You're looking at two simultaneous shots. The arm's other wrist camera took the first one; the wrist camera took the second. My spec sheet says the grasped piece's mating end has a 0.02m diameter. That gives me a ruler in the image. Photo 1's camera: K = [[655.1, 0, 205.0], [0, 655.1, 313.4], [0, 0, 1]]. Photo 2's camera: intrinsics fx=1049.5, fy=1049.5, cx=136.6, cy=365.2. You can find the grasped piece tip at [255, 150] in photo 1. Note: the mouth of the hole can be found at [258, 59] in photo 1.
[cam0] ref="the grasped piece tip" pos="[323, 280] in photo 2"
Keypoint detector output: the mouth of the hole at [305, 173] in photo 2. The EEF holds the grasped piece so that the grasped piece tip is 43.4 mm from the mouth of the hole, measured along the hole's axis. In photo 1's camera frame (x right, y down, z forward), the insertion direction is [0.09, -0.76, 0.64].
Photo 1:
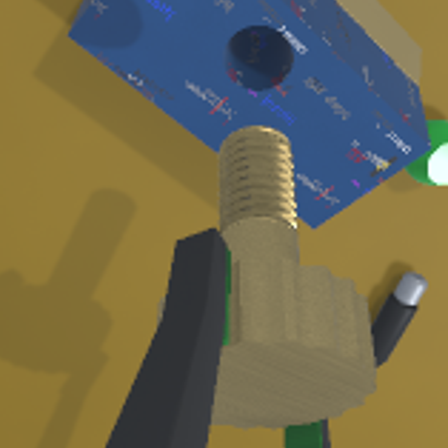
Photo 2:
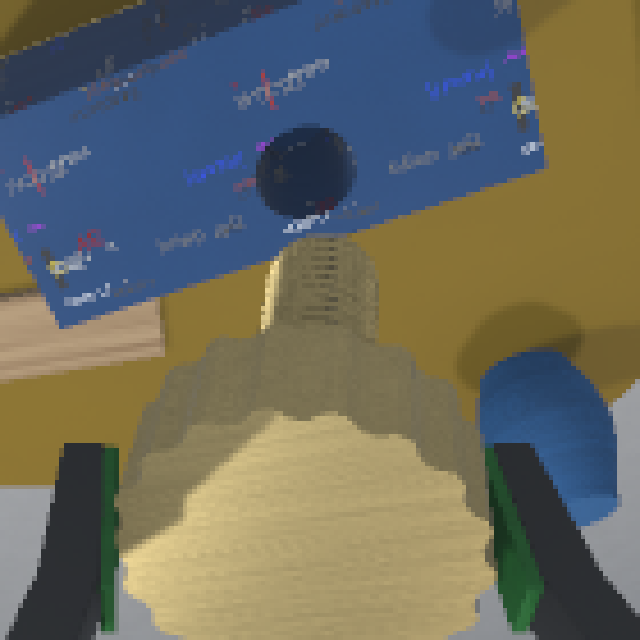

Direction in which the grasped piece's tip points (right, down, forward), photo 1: [0.01, -0.87, 0.50]
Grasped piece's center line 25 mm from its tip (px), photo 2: [315, 359]
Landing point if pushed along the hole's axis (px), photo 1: [261, 66]

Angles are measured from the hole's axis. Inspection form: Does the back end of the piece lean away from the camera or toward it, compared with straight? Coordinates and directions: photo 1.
The back end leans 10.1° away from the camera.

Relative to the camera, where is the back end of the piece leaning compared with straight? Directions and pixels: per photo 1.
Away from the camera
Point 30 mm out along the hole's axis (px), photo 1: [254, 114]
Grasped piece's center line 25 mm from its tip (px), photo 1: [258, 225]
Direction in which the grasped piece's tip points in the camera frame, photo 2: [0.19, -0.57, 0.80]
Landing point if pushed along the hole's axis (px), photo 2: [293, 172]

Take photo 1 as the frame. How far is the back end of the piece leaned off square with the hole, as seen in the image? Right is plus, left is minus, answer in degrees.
4.4°

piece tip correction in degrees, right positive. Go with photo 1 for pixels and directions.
4.4
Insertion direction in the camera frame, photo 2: [0.00, -0.59, 0.81]
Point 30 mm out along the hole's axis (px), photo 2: [326, 244]
